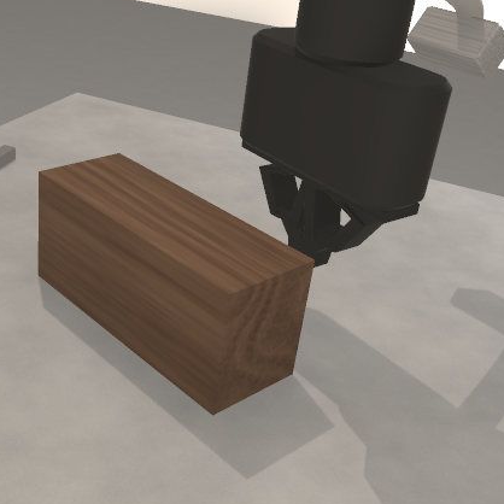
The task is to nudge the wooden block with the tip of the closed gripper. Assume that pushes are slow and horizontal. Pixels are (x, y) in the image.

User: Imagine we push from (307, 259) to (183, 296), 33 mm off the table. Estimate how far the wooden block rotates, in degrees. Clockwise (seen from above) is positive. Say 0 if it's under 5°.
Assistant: 18
